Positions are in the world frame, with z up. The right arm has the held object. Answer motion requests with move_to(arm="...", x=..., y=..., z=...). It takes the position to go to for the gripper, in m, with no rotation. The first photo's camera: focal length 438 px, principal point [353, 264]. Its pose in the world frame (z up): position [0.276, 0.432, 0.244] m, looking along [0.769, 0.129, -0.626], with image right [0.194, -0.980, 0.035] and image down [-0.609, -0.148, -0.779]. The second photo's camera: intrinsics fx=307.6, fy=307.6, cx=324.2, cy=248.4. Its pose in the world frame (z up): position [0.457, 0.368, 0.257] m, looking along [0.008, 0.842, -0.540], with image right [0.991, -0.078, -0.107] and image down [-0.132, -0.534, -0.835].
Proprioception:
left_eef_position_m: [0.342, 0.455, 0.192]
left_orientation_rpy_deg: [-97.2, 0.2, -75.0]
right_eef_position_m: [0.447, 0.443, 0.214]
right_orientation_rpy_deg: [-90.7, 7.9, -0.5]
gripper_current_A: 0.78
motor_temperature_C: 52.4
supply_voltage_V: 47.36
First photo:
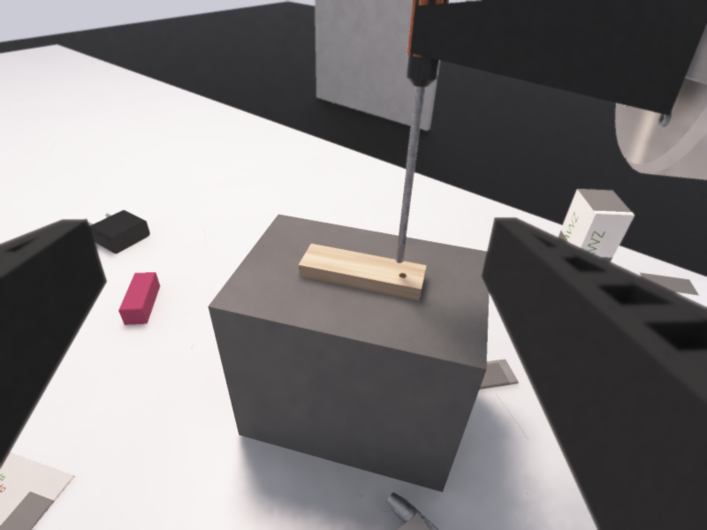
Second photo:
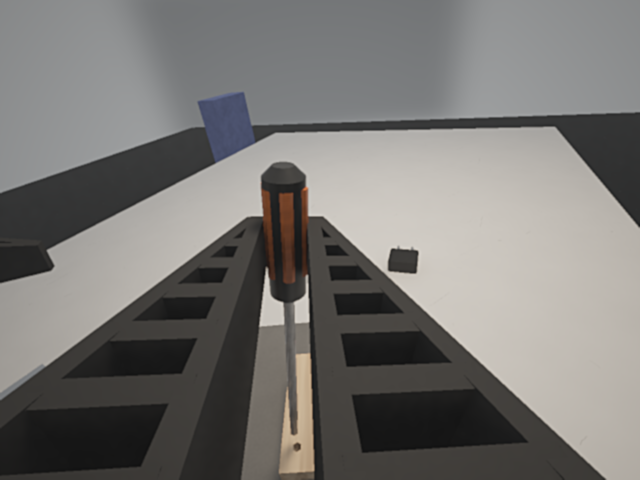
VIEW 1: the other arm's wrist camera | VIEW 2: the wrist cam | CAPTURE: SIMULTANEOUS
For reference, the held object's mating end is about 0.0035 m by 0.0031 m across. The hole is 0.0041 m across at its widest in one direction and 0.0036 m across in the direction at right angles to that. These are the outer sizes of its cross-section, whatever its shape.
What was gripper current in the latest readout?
0.78 A
